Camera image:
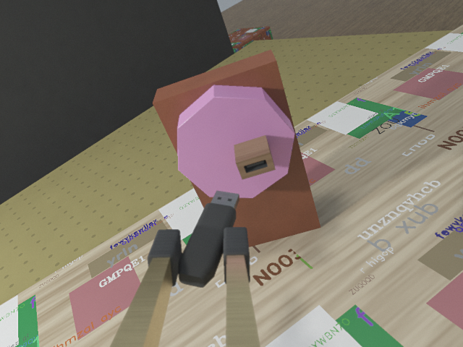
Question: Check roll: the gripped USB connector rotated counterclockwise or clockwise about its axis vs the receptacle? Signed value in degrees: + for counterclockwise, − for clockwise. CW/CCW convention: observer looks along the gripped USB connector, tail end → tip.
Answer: -17
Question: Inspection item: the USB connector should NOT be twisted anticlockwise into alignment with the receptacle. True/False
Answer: False
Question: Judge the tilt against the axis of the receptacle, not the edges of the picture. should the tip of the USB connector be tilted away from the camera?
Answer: yes
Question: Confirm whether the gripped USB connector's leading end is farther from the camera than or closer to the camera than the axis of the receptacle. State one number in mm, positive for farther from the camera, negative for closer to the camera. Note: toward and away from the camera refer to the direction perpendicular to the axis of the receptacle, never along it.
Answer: 4
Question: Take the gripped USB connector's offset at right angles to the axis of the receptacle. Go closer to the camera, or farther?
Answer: Closer.
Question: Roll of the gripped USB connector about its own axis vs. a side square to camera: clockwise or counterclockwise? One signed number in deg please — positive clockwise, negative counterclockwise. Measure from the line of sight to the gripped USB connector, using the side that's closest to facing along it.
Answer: -20
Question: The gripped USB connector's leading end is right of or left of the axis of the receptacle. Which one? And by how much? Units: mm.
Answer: left, 16 mm
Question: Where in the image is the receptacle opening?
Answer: (255, 166)
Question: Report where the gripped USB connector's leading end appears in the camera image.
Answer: (227, 195)
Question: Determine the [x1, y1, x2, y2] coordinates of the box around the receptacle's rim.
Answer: [243, 159, 267, 173]
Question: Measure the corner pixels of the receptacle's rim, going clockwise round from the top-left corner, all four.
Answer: (243, 166), (265, 159), (267, 166), (246, 173)
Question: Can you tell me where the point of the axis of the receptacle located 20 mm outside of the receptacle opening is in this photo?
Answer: (259, 188)
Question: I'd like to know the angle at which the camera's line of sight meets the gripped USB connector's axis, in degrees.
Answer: 44°
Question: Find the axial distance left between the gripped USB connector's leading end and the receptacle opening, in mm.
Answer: 17 mm
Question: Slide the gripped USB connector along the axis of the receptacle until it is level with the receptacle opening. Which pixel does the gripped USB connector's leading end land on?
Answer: (226, 176)
